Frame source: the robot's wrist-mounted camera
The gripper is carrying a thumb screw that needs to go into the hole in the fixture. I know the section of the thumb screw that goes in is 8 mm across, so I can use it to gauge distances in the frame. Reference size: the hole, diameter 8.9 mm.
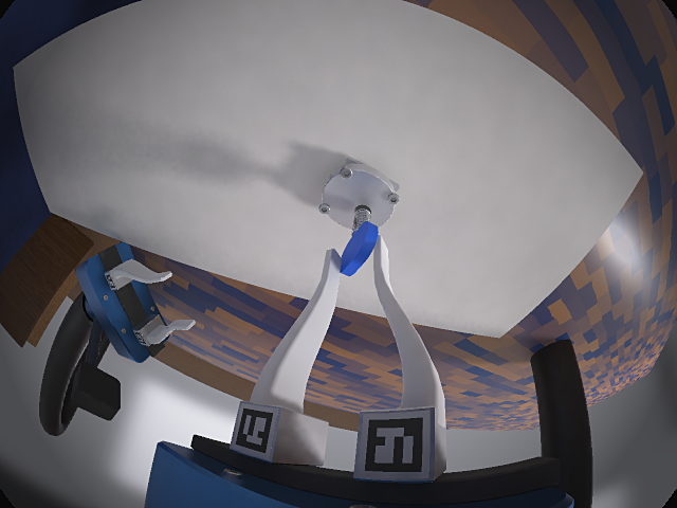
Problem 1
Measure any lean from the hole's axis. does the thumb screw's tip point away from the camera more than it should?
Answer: no
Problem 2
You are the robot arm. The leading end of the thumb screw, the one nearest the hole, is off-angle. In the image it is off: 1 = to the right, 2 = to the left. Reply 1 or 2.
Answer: 1
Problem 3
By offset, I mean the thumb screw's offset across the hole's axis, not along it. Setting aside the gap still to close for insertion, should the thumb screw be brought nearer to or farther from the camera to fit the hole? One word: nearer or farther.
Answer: farther
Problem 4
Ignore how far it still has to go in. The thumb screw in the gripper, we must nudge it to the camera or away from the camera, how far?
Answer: Away from the camera, 1 mm.
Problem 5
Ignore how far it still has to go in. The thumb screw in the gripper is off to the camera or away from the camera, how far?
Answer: To the camera, 1 mm.
